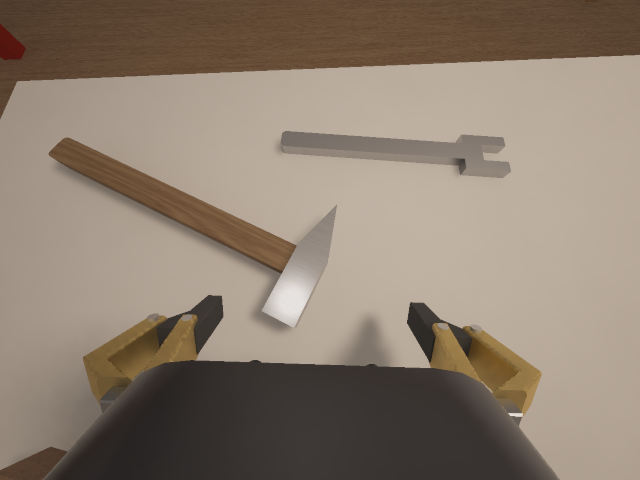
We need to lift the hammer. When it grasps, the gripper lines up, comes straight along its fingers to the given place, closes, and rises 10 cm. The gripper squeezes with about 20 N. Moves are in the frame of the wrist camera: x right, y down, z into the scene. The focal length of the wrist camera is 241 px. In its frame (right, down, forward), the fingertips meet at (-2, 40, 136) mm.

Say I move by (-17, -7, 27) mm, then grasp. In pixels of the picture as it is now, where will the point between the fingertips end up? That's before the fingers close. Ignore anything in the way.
(290, 287)

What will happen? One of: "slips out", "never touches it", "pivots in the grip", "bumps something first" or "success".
success
